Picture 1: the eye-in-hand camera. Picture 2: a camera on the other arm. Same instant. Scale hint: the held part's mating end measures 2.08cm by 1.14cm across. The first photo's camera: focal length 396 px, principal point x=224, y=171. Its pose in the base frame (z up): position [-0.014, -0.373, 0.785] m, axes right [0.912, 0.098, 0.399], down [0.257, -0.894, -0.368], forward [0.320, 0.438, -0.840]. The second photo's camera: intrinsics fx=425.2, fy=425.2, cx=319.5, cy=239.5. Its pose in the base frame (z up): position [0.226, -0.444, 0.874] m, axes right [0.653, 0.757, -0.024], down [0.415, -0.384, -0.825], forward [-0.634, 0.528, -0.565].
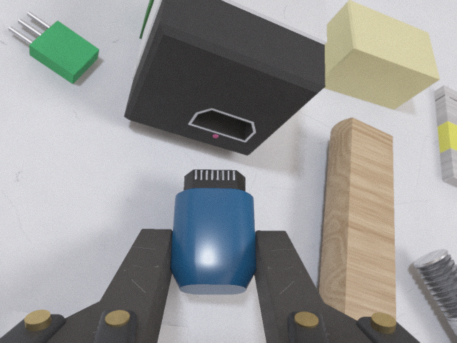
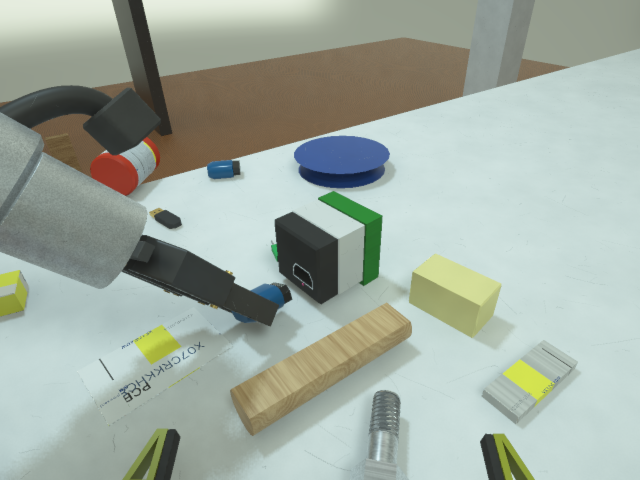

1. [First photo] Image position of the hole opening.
x=224, y=124
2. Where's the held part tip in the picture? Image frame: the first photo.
x=214, y=177
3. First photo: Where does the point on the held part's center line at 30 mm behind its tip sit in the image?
x=213, y=263
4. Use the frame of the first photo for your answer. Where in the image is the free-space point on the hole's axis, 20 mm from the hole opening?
x=219, y=175
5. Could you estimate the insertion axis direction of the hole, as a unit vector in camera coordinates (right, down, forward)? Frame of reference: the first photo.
[0.10, -0.89, 0.44]
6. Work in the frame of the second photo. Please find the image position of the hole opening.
x=302, y=275
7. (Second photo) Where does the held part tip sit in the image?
x=282, y=290
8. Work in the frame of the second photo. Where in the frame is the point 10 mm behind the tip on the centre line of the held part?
x=271, y=296
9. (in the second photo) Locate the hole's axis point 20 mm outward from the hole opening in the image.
x=281, y=286
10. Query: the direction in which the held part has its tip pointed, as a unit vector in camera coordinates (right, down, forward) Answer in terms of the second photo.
[0.71, -0.33, 0.62]
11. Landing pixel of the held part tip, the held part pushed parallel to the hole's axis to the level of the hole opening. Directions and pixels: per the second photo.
x=302, y=278
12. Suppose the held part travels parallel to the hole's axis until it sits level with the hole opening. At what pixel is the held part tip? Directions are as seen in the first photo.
x=220, y=129
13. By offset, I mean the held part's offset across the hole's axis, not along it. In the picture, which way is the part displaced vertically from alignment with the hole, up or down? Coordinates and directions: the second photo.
Down
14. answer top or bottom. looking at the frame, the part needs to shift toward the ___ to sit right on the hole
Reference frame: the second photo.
top
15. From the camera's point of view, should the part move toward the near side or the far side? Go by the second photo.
Toward the near side.
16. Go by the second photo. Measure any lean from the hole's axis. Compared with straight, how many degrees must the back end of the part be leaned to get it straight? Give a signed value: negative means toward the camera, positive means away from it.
+6°
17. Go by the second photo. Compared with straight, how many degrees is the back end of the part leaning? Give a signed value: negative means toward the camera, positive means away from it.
-6°
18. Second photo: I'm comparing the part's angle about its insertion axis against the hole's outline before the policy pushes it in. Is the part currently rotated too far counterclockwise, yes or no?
Yes.
